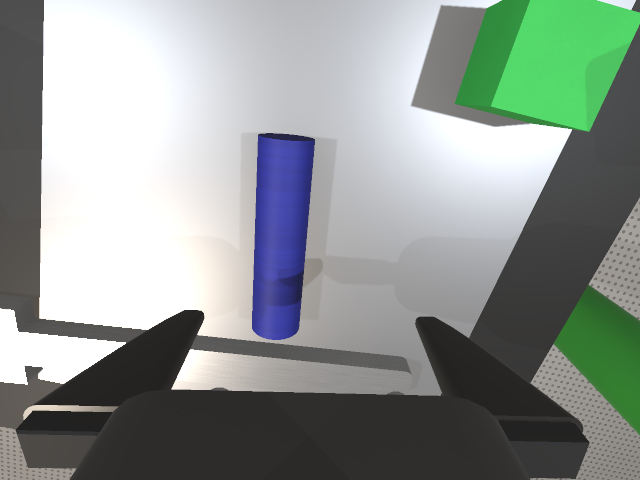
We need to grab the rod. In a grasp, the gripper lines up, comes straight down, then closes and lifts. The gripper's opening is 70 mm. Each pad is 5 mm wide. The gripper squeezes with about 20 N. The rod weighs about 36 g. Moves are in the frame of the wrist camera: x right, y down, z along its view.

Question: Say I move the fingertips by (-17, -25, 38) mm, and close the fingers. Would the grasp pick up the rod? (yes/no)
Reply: no

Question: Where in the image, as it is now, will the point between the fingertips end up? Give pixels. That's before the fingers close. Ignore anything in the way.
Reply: (274, 242)

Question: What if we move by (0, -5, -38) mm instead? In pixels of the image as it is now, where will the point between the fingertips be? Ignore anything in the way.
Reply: (306, 333)

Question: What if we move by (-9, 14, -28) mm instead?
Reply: (272, 397)

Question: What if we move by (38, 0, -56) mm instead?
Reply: (507, 381)

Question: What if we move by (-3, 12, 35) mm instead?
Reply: (304, 331)
